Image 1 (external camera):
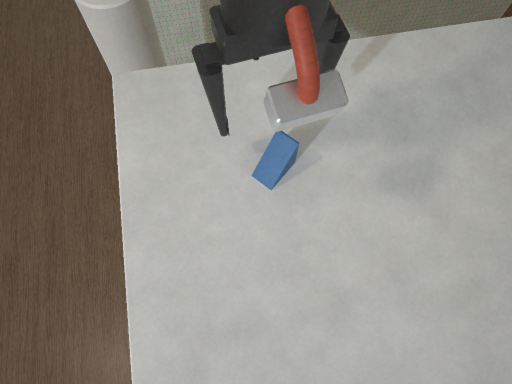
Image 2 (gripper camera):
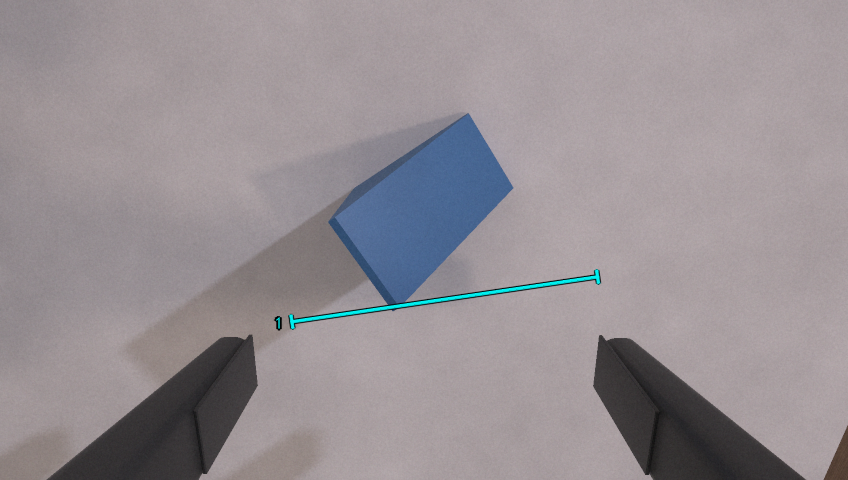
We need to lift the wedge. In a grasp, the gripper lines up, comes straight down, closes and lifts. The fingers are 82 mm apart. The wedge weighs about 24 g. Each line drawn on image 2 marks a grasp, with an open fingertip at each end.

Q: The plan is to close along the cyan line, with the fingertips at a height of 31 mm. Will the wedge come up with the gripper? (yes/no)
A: no
